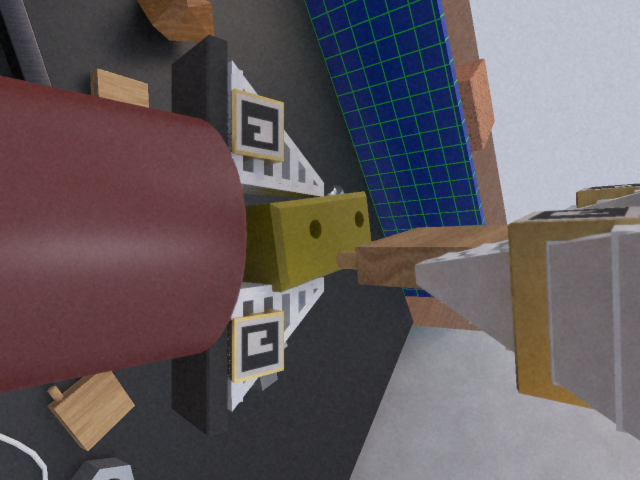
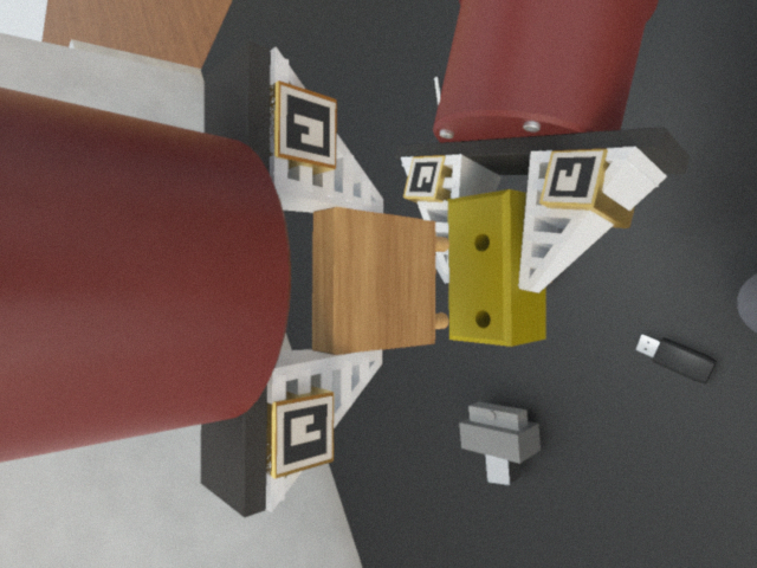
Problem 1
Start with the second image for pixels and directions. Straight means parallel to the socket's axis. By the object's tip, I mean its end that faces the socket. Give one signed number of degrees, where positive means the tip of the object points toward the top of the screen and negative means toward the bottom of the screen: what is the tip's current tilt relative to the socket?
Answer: -2

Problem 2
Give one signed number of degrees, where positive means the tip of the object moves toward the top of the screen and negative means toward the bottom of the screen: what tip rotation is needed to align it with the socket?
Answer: 2

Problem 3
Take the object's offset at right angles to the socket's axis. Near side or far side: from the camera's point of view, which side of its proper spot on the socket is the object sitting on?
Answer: Far side

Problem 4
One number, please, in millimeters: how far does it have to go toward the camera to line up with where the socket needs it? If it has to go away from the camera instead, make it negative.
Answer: +10 mm
